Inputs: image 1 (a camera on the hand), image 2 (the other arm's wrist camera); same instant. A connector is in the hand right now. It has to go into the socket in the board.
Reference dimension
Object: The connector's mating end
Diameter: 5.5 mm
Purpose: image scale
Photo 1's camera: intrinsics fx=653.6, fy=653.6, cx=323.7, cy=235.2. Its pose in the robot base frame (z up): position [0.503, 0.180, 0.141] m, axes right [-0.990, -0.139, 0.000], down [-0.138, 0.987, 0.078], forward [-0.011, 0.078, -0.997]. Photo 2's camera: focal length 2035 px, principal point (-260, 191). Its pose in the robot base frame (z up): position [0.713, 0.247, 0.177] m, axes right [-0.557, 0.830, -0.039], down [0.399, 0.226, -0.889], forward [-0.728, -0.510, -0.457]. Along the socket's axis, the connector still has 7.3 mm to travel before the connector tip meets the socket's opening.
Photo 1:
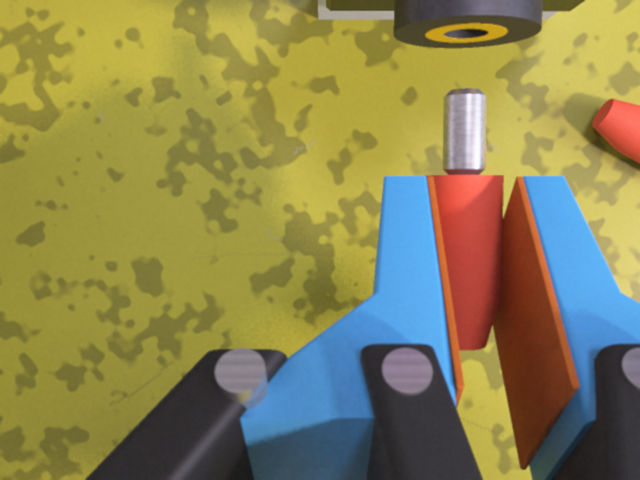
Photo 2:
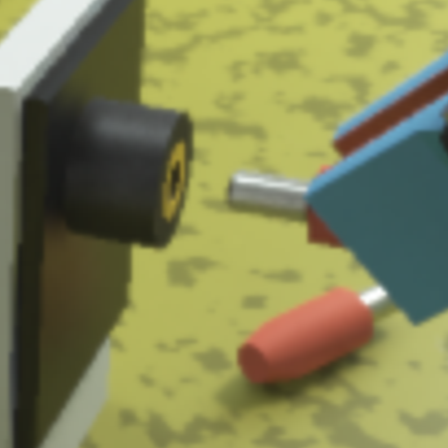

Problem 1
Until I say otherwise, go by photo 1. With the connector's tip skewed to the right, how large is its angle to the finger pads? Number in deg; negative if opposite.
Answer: 0
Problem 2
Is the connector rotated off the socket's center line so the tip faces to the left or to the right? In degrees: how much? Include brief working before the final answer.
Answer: Tip at (465, 90)
30 mm back along its center line: (461, 318)
If it were straight, that would be at (460, 318)
The difference has a component of 0.4 px to the right
At about 7.67 px/mm, that's 0.4 / 7.67 = 0.1 mm
Its back end leans asin(0.1 / 30) = 0° that way
Answer: 0°
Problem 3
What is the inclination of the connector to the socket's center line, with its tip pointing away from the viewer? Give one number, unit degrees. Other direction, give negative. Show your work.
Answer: Tip at (465, 90)
30 mm back along its center line: (461, 318)
If it were straight, that would be at (460, 318)
The difference has a component of 0.0 px toward the viewer
At about 1.5 px/mm, that's 0.0 / 1.5 = 0.0 mm
Its back end leans asin(0.0 / 30) = 0° that way
Answer: 0
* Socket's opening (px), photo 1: (465, 33)
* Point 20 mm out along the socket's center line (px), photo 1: (463, 188)
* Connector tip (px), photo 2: (229, 189)
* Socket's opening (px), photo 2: (174, 181)
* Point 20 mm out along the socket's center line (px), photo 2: (330, 207)
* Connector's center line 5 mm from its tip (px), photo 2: (268, 196)
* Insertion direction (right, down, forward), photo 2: [-0.90, -0.17, 0.41]
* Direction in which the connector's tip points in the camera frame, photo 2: [-0.90, -0.17, 0.40]
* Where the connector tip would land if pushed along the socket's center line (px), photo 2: (174, 180)
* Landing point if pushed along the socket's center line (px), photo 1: (466, 33)
